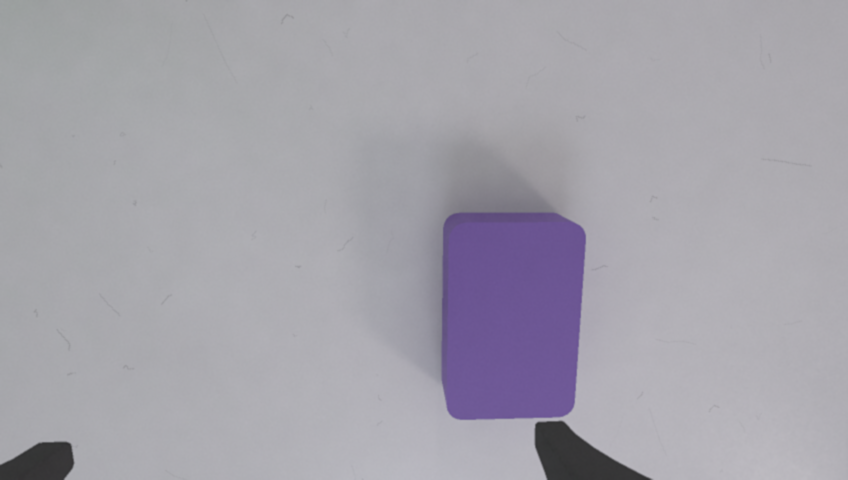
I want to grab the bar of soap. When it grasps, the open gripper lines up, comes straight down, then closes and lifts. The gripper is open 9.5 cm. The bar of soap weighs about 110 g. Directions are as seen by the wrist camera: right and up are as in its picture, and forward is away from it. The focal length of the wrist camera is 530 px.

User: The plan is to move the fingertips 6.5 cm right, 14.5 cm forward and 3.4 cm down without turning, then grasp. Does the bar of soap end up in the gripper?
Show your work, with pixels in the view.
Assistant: Open fingertips: [410, 401] and [606, 394]
Their height above the table: 1.3 cm
Way in: clear.
The fingers overlap it by 1.4 cm from their tips.
Width at the pads: 5.7 cm
Once gripped, the pads press on it about 10° from head-on.
Weight: about 110 g
Center of mass: [508, 314], 4.4 cm horizontally from the middle of where it's gripped
The pads can hold that.
Answer: Yes

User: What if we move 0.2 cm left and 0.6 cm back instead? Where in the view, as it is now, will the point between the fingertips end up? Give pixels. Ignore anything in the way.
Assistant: [290, 455]

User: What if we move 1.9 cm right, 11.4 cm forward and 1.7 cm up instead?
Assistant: [412, 300]

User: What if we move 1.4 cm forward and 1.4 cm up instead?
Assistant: [322, 358]

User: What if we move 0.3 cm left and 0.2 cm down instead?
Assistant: [295, 452]
